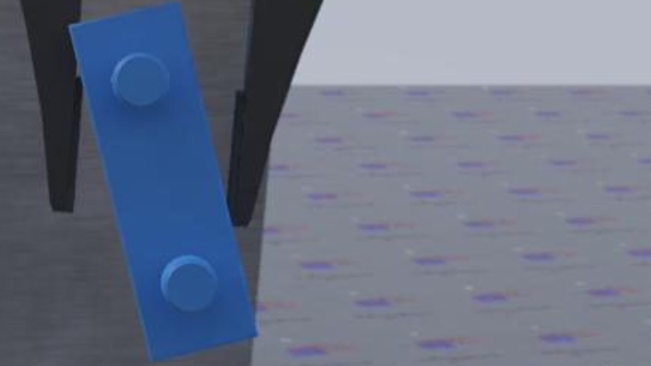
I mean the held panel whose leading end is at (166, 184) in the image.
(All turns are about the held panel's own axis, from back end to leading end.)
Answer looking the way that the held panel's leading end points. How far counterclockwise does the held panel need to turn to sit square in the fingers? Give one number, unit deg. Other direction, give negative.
18
